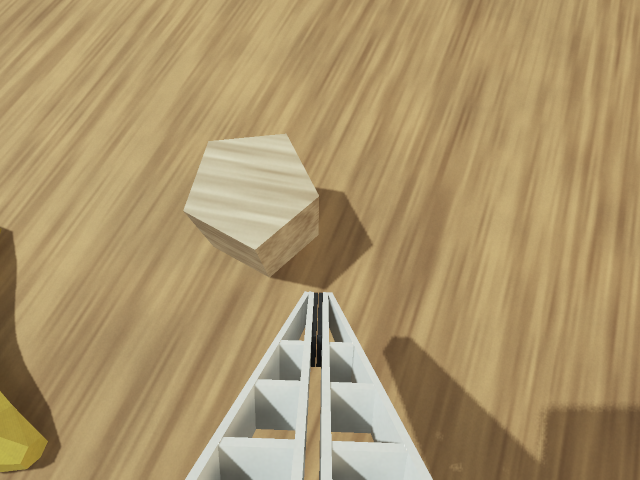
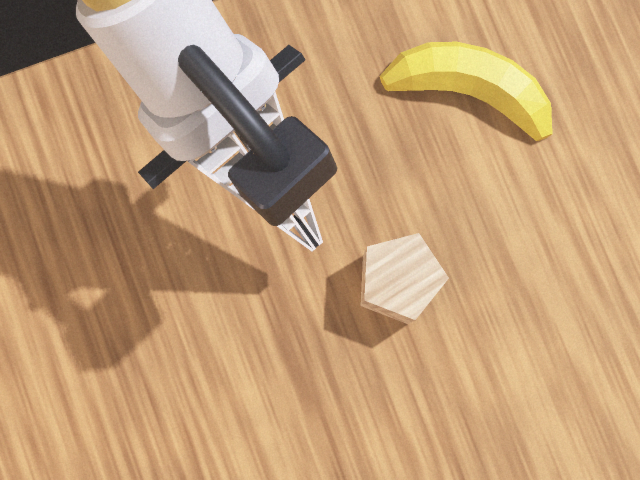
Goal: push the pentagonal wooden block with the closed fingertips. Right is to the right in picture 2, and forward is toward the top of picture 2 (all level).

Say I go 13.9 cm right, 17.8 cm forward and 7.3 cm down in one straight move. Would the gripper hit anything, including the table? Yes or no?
Yes
